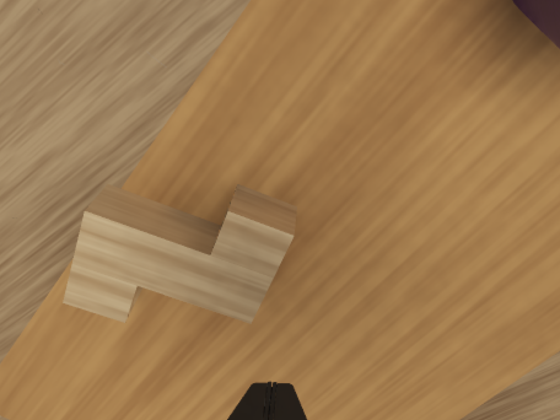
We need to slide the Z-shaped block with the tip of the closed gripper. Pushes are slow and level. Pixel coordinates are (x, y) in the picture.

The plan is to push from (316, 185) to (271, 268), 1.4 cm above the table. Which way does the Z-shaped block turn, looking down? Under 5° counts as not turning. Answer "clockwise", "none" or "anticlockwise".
clockwise

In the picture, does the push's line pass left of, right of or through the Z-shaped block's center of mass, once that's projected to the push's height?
Right of it

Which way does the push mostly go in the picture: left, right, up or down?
down
